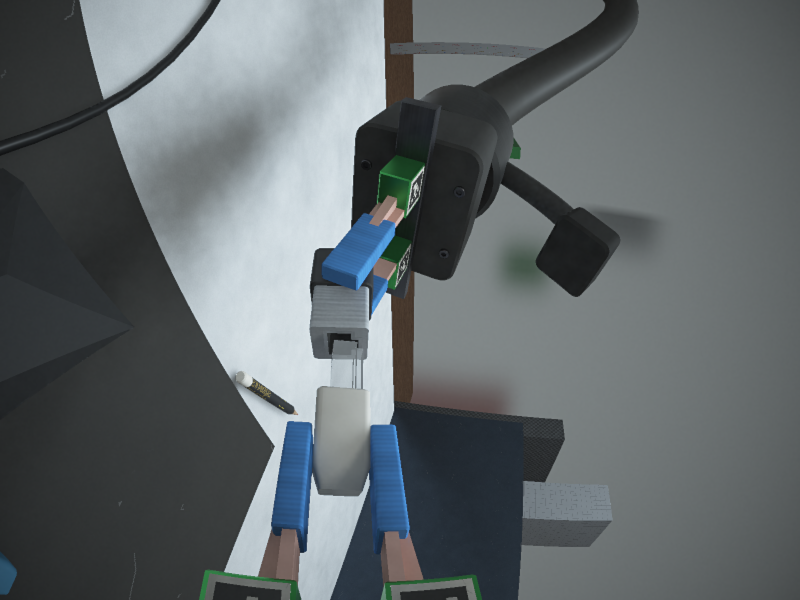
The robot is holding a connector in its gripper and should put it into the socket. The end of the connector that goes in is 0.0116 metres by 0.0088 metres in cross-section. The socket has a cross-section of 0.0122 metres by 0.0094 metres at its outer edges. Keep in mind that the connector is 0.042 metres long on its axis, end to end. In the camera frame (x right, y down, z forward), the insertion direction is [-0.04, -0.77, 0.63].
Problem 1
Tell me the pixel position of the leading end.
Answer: (343, 350)
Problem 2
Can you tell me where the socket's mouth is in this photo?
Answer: (339, 344)
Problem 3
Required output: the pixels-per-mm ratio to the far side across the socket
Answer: 1.7
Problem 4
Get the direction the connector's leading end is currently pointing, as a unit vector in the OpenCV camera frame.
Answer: [-0.03, -0.79, 0.61]
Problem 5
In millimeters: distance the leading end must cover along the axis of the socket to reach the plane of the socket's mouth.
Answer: 4.6 mm
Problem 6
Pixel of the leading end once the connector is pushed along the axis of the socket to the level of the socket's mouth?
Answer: (344, 337)
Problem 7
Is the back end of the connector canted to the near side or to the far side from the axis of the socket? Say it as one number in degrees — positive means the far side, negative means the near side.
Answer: 2
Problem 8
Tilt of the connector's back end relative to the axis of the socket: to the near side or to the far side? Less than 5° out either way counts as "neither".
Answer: neither
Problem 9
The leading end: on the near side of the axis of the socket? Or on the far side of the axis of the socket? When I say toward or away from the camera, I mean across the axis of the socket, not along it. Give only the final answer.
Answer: Near side
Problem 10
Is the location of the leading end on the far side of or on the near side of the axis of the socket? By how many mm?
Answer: Near side, 3.9 mm
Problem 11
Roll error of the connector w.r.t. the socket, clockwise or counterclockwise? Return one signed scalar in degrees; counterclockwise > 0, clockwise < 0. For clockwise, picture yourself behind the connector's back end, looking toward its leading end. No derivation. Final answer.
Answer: -6
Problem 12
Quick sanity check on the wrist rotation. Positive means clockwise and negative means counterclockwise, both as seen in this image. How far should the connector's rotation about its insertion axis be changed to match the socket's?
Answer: -6°
